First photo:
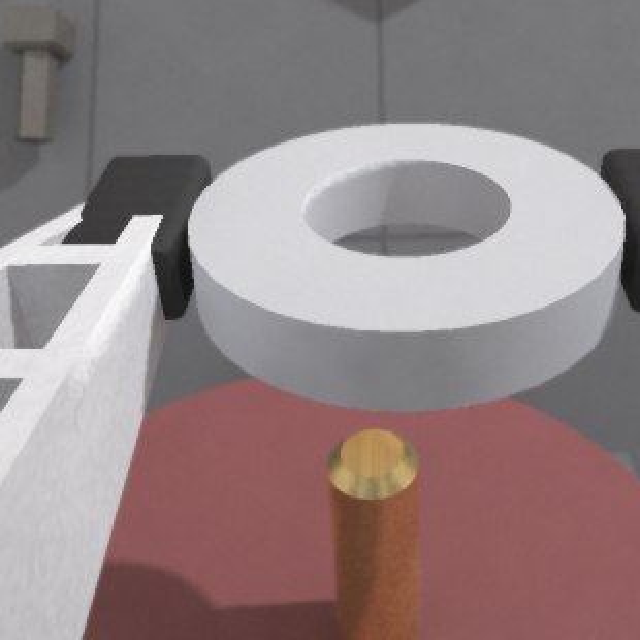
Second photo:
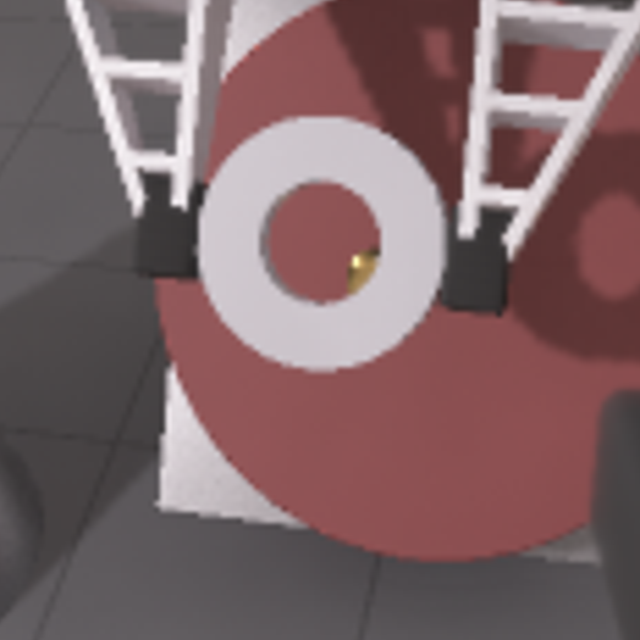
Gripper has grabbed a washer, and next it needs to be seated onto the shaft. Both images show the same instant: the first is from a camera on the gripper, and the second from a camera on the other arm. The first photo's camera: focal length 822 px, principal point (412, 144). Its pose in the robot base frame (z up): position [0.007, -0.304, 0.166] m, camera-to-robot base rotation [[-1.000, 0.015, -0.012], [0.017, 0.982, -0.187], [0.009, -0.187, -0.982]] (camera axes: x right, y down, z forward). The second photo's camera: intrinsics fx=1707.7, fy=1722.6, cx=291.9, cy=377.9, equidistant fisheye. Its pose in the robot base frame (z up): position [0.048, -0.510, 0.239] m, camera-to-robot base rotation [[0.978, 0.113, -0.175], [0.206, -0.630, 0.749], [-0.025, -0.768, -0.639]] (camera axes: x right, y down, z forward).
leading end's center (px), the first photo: (407, 271)
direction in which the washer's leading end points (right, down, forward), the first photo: [0.01, 0.92, 0.40]
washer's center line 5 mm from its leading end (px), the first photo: (406, 222)
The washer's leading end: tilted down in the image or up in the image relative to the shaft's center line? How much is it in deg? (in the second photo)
0°
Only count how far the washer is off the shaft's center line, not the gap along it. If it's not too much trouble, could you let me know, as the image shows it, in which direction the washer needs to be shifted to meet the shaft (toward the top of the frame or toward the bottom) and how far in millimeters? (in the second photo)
Toward the bottom of the frame, 6 mm
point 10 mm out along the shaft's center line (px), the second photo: (366, 281)
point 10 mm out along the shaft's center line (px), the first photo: (369, 378)
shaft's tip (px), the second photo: (375, 279)
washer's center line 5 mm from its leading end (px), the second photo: (321, 242)
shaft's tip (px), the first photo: (372, 452)
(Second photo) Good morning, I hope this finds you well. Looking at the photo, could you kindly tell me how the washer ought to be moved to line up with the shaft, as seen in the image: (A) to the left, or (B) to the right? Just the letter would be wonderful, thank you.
B
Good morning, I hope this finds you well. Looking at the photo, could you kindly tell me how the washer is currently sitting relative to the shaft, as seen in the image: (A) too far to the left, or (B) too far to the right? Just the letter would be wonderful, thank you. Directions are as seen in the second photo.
A
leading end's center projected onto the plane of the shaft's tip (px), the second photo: (354, 240)
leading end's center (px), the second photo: (327, 242)
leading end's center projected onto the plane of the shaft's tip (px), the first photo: (410, 494)
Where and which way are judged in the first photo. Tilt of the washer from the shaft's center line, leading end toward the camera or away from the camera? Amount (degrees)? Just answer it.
0°
